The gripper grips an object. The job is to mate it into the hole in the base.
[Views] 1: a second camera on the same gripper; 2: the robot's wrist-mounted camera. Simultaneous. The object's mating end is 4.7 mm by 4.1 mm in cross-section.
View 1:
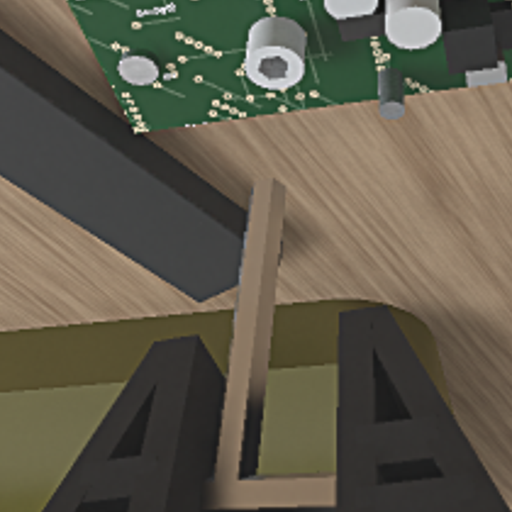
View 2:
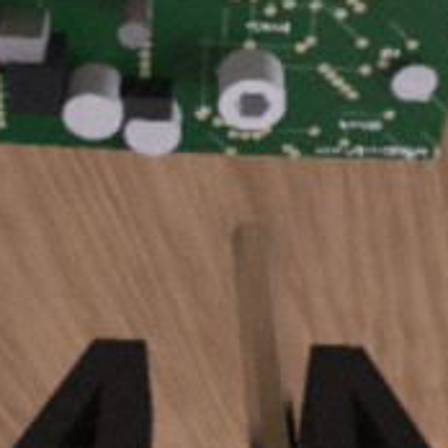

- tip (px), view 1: [269, 186]
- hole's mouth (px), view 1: [274, 68]
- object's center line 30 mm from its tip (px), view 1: [239, 435]
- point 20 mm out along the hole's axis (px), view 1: [264, 175]
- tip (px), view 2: [250, 232]
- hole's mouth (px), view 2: [252, 105]
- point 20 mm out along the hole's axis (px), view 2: [257, 219]
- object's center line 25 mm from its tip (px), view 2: [270, 414]
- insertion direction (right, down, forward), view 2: [-0.04, -0.56, 0.82]
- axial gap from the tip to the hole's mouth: 21.9 mm
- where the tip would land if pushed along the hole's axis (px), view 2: [245, 105]
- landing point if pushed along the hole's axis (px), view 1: [279, 67]
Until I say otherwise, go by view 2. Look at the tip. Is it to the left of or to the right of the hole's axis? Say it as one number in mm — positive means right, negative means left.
-0.8
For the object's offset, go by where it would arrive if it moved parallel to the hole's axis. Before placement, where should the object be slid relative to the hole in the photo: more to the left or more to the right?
It should be slid more to the right.
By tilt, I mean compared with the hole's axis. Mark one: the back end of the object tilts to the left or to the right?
right
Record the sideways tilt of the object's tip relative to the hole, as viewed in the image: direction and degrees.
Left, 2.6°
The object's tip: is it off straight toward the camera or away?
Away, by 2.3°.
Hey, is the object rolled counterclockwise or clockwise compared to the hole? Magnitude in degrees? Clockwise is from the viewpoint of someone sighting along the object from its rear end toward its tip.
counterclockwise, 2.5°
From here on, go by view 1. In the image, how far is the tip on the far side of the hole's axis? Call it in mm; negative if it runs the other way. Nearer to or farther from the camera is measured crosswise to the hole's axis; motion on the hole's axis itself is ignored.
-0.3
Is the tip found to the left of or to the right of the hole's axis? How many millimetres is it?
right, 0.8 mm
